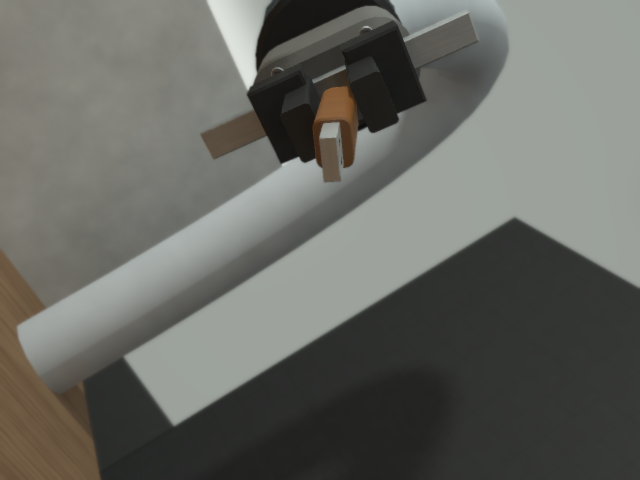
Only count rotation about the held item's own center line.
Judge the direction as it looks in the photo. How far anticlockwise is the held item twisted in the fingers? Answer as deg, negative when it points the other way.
-18
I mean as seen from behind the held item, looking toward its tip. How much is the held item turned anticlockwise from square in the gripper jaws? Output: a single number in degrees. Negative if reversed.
18
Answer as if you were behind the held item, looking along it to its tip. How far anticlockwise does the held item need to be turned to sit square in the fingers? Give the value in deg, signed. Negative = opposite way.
-18
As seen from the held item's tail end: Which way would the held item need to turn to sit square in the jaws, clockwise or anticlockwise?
clockwise
